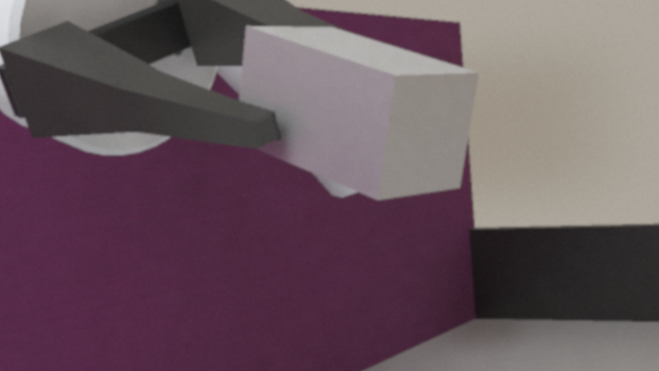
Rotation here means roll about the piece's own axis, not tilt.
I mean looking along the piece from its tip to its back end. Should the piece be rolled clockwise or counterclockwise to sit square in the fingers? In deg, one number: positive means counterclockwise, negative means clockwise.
21
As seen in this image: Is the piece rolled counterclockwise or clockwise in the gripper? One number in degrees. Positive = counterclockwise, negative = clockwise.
-21
